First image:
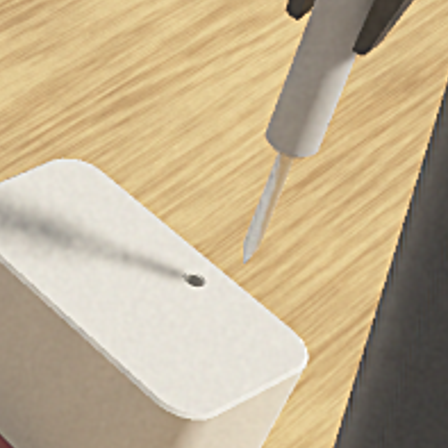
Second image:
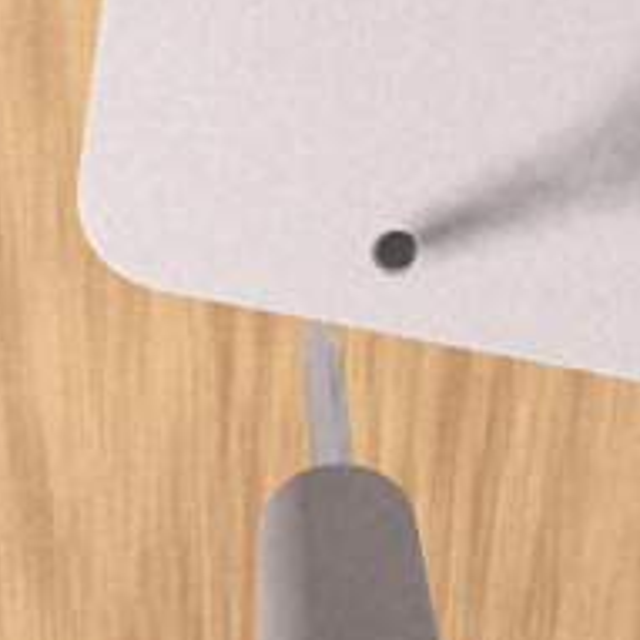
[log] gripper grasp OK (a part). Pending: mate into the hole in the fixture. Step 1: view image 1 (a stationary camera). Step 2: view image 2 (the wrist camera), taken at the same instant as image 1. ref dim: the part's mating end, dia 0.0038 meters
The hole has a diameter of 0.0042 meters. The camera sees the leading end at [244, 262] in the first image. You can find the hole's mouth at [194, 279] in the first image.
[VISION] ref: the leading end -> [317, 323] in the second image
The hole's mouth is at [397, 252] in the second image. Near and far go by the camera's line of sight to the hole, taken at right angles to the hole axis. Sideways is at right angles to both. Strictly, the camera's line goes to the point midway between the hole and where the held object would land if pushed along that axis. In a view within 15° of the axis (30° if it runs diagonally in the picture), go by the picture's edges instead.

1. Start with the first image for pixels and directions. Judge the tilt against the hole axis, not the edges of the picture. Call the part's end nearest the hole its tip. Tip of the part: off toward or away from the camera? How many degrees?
Toward, 4°
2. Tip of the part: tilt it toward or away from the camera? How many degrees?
Away, 4°
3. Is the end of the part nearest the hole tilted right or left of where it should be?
right
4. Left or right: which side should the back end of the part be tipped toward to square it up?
Right
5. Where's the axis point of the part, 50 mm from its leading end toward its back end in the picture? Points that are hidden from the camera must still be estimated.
[312, 88]
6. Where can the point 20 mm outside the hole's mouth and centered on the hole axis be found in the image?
[223, 218]
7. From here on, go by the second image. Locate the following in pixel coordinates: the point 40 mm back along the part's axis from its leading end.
[340, 567]
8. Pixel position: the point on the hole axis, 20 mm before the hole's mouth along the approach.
[398, 330]
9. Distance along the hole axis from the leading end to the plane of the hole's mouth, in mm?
9.1 mm
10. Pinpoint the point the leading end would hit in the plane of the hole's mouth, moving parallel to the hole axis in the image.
[321, 288]
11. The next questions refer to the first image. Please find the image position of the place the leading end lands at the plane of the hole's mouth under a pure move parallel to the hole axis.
[230, 289]
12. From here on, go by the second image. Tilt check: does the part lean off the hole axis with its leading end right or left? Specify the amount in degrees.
left, 5°
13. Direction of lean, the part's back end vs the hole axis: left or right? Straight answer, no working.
right
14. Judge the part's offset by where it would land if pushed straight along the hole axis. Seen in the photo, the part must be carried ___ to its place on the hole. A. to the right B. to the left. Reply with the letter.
A
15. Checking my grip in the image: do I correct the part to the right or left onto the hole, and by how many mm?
Right, 7.4 mm
